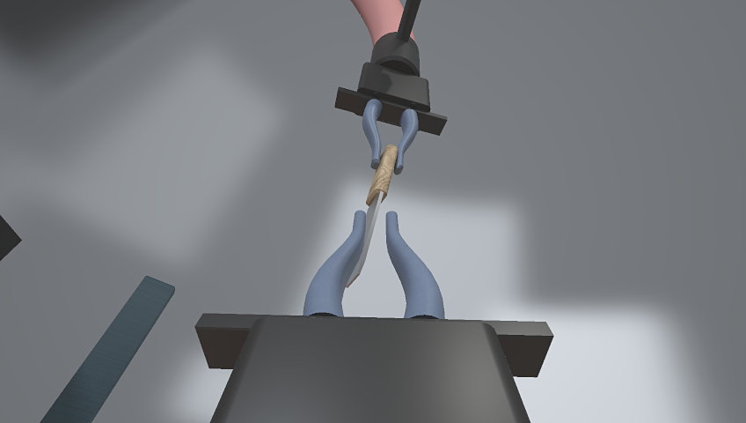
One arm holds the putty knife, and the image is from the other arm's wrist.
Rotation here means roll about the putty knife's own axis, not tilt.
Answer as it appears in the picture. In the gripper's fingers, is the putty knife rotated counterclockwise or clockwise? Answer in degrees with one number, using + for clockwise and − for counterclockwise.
10.9
